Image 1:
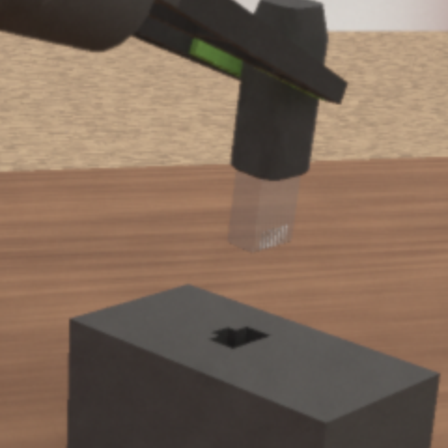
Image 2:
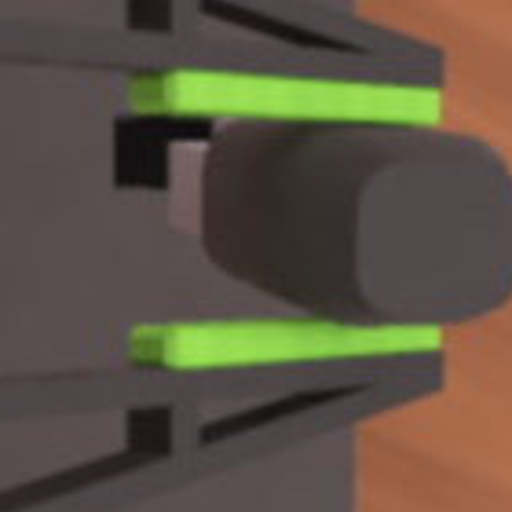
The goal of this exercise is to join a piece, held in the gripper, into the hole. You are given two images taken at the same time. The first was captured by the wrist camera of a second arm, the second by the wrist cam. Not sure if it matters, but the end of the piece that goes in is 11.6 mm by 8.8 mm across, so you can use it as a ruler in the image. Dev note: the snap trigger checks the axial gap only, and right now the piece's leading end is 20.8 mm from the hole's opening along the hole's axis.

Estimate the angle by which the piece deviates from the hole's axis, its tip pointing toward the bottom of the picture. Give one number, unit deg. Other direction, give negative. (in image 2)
-5
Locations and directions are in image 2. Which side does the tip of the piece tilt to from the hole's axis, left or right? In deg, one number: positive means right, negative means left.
1
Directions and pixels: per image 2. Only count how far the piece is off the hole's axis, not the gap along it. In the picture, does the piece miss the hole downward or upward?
It misses downward in the picture.
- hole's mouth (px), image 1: (239, 337)
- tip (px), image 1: (259, 242)
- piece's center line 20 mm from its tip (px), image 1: (272, 143)
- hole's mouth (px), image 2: (180, 152)
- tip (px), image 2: (242, 184)
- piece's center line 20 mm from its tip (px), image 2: (314, 204)
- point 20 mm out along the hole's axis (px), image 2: (241, 144)
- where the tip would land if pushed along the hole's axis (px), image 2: (179, 188)
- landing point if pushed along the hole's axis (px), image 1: (251, 342)
